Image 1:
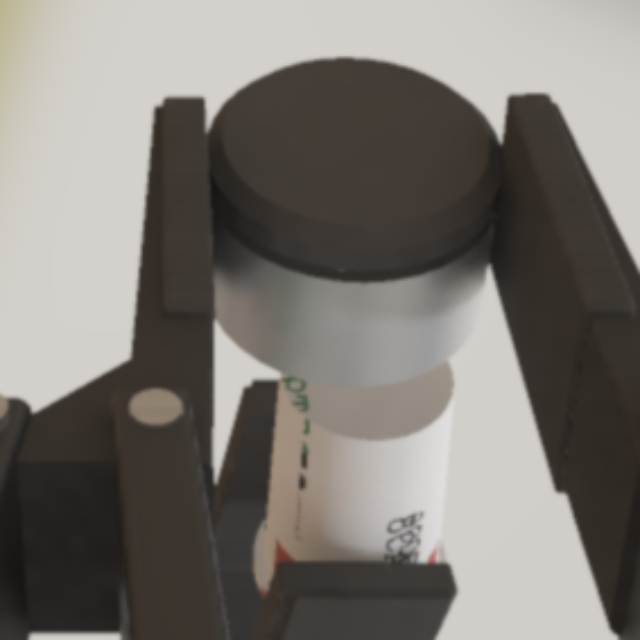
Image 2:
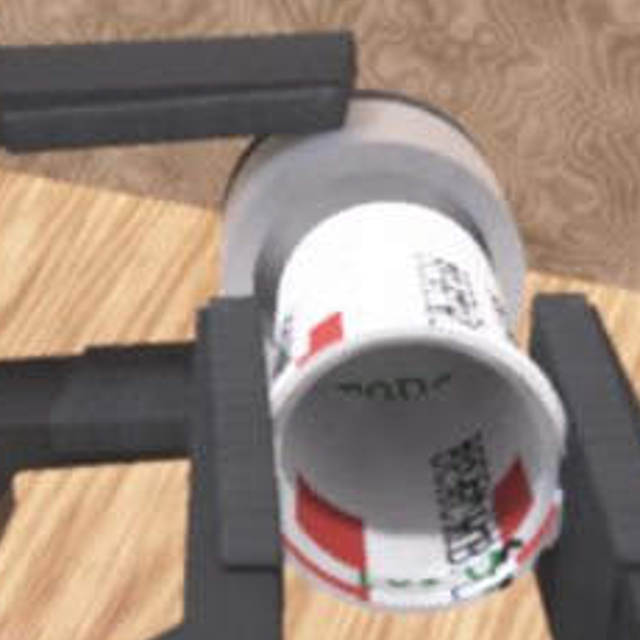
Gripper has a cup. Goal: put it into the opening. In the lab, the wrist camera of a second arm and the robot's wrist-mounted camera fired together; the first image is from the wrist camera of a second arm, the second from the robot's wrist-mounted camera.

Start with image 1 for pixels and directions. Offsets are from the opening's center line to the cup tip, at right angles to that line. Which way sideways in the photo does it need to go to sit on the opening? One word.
left
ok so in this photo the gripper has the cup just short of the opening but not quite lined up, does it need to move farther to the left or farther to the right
farther to the left
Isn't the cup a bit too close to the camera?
No
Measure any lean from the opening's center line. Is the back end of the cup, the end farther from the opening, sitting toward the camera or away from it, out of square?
Toward the camera
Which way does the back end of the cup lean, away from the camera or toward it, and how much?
Toward the camera, 2 degrees.
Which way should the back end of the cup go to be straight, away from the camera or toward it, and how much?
Away from the camera, 2 degrees.
